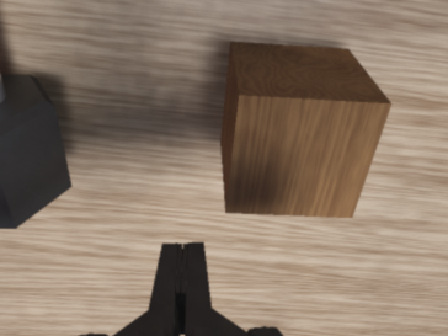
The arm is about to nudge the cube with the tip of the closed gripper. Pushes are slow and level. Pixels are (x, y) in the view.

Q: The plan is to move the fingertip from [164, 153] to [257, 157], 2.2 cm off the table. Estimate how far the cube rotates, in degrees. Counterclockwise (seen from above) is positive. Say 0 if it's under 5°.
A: 32
